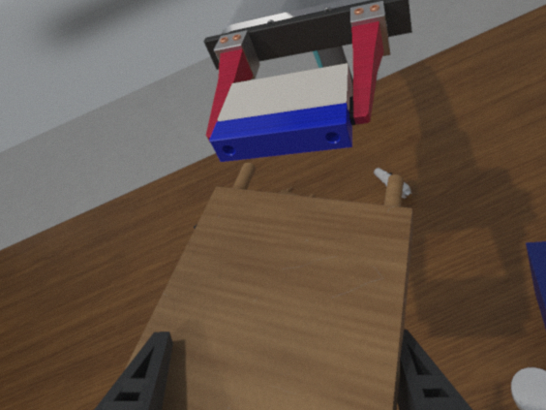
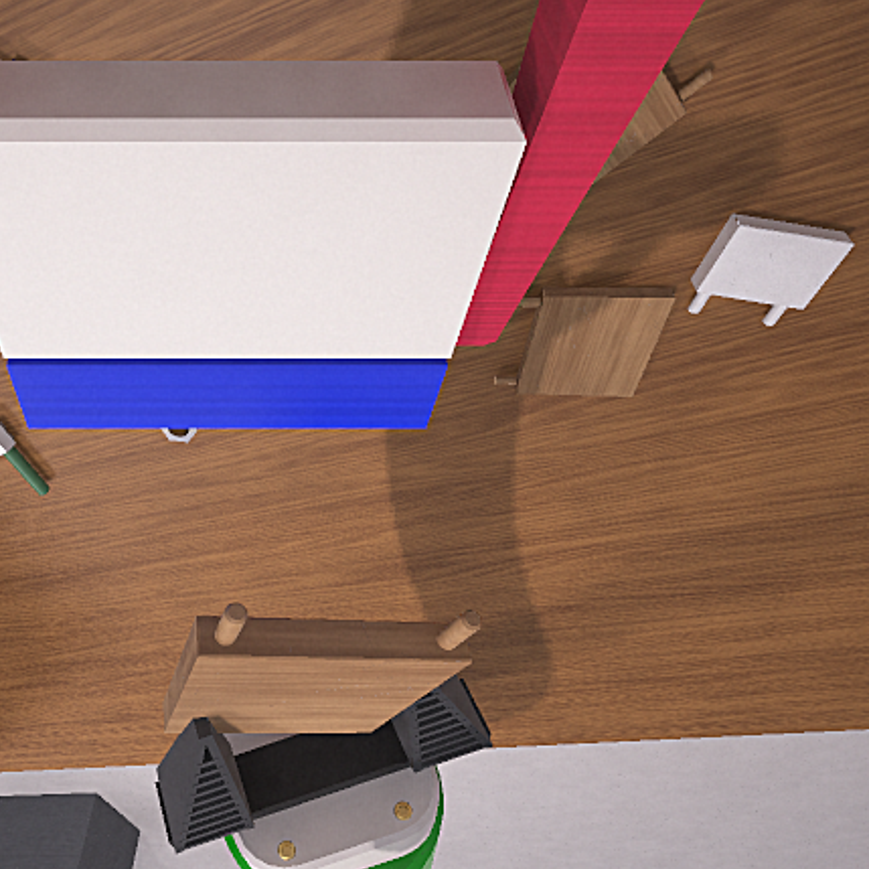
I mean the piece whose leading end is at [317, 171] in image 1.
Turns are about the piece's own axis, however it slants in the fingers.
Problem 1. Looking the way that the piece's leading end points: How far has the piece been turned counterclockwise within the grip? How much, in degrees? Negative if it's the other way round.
+15

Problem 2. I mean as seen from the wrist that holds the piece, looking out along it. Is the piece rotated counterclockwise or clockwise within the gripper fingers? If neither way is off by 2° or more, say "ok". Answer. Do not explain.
Counterclockwise

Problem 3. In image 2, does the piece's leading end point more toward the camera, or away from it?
Toward

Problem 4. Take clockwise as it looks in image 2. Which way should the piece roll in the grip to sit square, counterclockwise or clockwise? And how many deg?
Counterclockwise, 15°
